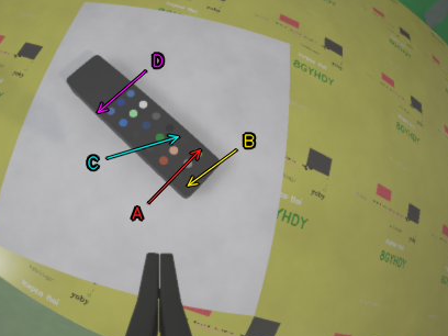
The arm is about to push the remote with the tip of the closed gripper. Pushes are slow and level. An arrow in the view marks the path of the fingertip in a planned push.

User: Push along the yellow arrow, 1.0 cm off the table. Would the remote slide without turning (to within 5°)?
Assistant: No.
